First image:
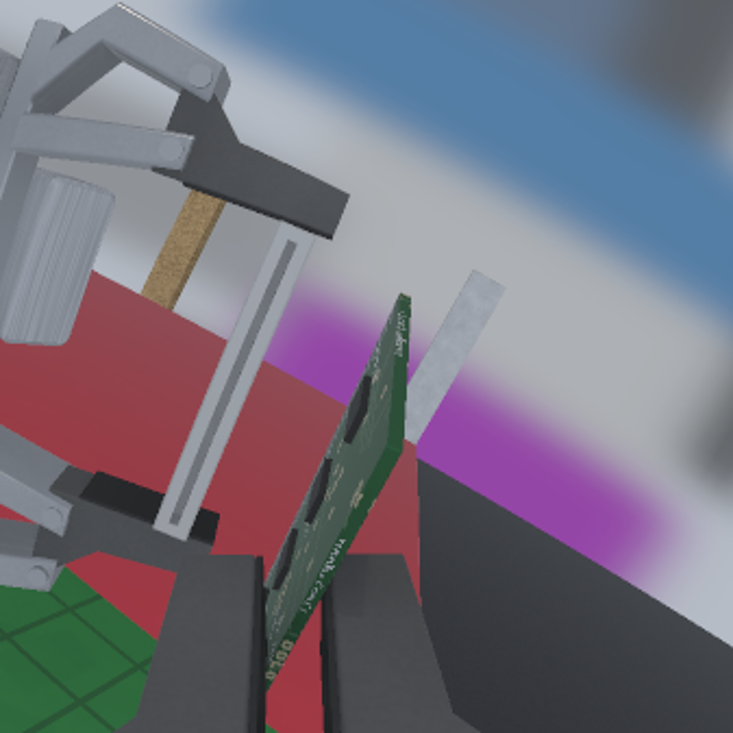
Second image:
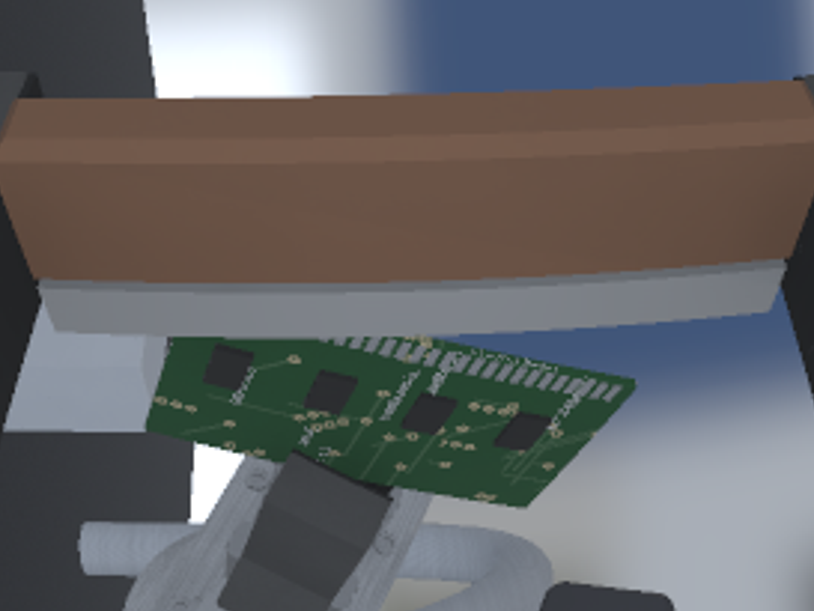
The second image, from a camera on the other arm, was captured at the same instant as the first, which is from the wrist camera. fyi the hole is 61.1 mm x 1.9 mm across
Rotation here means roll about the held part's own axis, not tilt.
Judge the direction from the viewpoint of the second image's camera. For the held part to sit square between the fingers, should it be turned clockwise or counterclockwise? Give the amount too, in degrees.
Clockwise, 19°
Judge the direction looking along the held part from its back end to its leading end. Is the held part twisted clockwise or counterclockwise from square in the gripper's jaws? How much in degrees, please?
Clockwise, 19°
